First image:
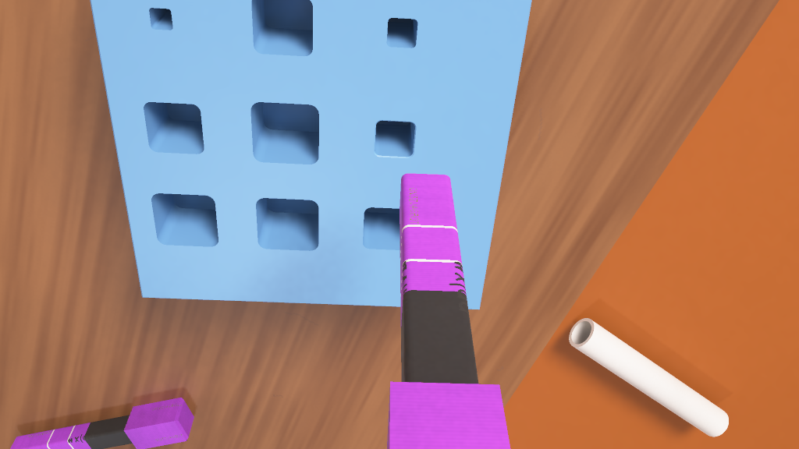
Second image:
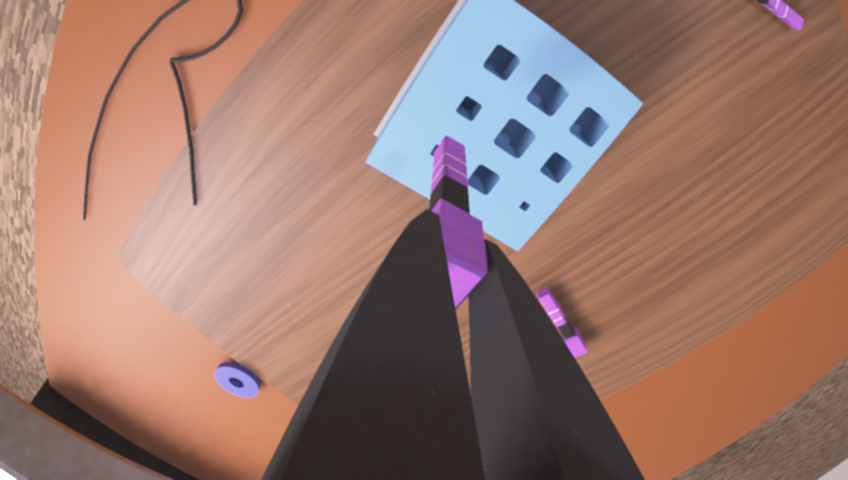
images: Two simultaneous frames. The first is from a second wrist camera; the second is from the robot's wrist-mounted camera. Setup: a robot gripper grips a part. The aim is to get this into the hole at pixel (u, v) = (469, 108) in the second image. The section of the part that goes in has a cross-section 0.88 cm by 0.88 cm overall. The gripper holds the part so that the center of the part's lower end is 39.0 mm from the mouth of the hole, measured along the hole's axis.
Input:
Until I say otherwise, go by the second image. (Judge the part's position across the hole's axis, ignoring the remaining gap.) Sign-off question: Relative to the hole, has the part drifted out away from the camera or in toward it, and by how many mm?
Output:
Out away from the camera, 5 mm

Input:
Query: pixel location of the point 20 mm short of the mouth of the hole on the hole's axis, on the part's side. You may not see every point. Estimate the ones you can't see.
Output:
[471, 121]

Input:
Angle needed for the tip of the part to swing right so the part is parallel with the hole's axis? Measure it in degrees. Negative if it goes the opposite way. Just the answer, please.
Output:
0

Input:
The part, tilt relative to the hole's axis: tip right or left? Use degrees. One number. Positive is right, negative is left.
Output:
0

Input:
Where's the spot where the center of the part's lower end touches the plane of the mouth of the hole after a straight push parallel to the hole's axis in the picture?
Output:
[450, 119]

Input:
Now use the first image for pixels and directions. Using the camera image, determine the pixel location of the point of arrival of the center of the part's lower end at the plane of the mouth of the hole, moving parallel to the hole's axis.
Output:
[415, 105]

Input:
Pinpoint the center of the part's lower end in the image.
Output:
[424, 194]

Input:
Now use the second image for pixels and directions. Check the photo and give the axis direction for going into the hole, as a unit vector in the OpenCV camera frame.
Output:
[0.07, -0.54, 0.84]

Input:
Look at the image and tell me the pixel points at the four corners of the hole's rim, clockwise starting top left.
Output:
[466, 95], [483, 106], [472, 122], [455, 111]

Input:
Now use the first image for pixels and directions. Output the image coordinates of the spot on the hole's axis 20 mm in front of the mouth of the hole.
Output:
[396, 182]

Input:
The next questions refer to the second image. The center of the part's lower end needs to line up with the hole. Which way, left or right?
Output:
right

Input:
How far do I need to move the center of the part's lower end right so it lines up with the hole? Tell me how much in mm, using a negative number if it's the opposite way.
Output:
9

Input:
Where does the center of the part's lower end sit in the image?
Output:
[449, 149]

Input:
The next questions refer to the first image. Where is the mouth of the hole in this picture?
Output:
[394, 139]

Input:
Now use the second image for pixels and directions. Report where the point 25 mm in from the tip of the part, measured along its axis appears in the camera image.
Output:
[449, 179]

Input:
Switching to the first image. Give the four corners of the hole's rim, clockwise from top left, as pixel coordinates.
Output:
[376, 120], [415, 122], [412, 157], [374, 155]

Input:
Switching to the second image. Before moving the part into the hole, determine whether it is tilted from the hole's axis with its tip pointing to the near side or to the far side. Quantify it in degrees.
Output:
1° to the near side

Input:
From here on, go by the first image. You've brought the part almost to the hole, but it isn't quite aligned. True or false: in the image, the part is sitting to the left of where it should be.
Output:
False

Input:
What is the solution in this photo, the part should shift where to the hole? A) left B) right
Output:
A
